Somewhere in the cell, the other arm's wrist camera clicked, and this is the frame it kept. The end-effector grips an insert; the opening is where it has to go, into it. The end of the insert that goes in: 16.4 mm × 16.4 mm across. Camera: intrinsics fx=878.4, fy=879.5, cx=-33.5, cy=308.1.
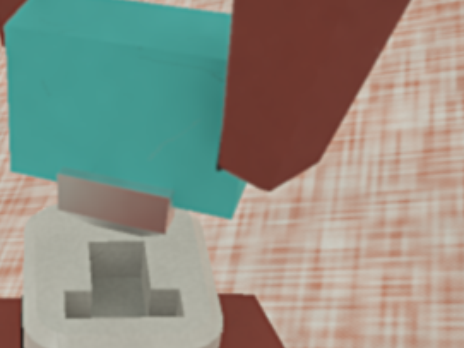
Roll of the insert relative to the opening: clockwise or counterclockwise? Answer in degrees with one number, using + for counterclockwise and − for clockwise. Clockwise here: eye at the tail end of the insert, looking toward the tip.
-23
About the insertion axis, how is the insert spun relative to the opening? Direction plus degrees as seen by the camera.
CW 23°
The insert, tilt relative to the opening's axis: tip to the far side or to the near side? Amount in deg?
near side, 1 degree
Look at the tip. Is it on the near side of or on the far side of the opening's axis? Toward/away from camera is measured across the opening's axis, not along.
far side
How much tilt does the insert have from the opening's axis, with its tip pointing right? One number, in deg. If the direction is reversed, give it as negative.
0
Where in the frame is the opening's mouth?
(120, 277)
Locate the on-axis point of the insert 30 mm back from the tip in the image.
(139, 36)
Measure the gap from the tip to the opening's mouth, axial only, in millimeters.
10.6 mm
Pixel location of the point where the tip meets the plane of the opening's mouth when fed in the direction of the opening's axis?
(122, 268)
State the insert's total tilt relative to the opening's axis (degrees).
1 degree
